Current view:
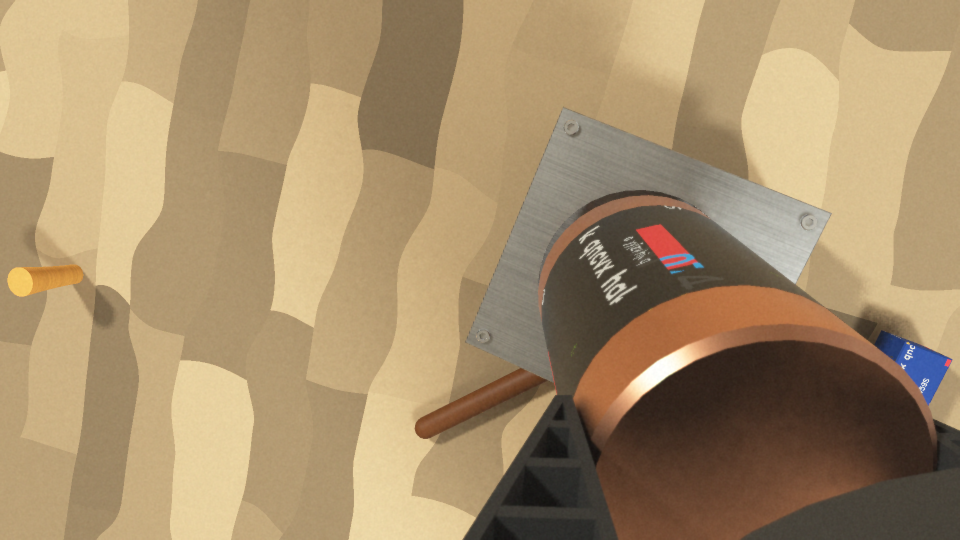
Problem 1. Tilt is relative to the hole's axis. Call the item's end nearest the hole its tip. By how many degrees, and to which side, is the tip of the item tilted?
10.2° to the left
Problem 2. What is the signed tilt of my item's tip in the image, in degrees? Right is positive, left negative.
-10.2°
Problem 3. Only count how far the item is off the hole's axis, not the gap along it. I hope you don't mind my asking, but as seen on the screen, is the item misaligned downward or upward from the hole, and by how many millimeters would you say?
Upward, 0.7 mm
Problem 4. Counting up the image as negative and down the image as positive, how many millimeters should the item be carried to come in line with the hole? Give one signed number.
+0.7 mm
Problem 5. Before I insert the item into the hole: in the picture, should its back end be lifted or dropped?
Lifted
